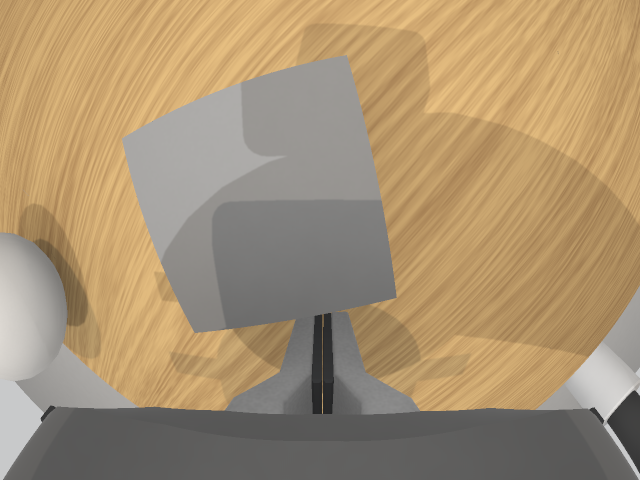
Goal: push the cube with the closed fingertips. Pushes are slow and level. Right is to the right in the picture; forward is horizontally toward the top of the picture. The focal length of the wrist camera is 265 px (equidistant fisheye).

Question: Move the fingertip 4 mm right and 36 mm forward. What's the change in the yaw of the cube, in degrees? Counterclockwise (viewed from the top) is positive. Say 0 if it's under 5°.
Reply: 19
